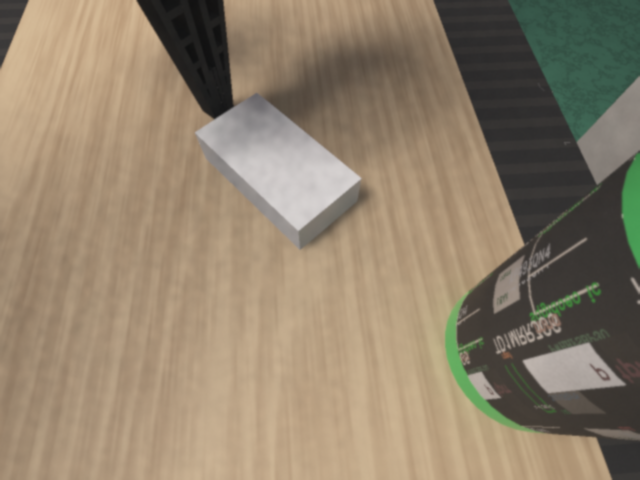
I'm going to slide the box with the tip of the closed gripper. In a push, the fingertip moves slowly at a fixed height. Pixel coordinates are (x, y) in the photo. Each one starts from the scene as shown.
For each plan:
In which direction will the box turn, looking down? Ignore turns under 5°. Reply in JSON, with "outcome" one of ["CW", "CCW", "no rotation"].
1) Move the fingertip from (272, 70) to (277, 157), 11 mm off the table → {"outcome": "CCW"}
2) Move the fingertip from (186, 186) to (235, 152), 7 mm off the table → {"outcome": "CW"}
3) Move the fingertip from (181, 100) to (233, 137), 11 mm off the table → {"outcome": "no rotation"}
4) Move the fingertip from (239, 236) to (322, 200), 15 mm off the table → {"outcome": "CCW"}
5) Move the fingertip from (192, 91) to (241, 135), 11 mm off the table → {"outcome": "no rotation"}
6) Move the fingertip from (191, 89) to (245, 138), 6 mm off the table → {"outcome": "no rotation"}
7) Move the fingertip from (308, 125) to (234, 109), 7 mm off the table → {"outcome": "CCW"}
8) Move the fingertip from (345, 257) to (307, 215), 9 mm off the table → {"outcome": "no rotation"}
